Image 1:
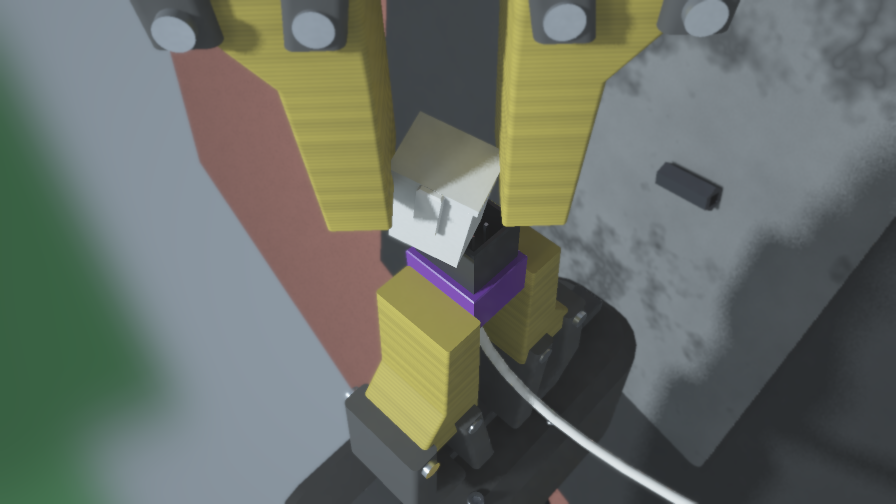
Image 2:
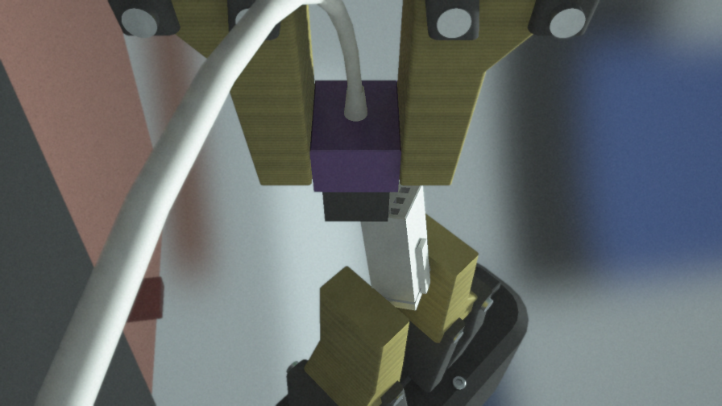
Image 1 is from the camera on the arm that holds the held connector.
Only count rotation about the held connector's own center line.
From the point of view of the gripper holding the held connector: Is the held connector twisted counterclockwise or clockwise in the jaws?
clockwise

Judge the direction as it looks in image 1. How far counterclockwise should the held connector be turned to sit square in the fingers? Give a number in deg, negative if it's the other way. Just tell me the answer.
27

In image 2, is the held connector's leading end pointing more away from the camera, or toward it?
toward
